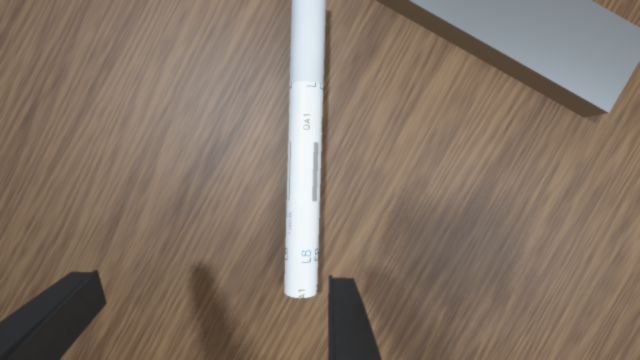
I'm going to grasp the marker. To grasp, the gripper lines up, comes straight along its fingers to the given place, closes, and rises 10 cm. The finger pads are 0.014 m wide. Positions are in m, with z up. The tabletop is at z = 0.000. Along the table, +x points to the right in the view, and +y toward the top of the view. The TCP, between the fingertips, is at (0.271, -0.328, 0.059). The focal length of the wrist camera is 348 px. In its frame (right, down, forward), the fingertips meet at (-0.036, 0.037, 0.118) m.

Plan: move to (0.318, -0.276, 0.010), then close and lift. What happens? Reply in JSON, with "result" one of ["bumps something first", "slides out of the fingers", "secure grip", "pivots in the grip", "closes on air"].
{"result": "secure grip"}
